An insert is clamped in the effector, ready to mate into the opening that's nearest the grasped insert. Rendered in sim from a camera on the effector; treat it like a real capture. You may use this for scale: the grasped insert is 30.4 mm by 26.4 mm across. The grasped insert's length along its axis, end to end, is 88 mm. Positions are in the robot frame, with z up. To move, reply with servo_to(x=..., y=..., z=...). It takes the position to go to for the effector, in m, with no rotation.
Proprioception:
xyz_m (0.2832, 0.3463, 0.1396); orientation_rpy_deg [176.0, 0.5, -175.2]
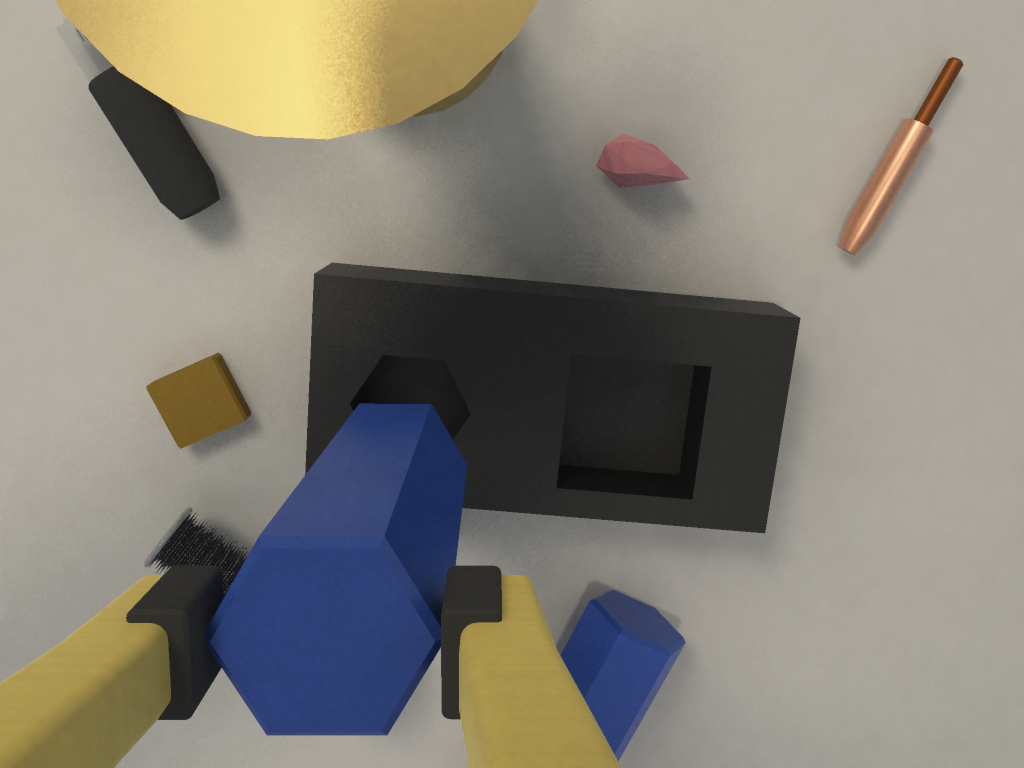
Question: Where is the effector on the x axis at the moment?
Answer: 0.2832
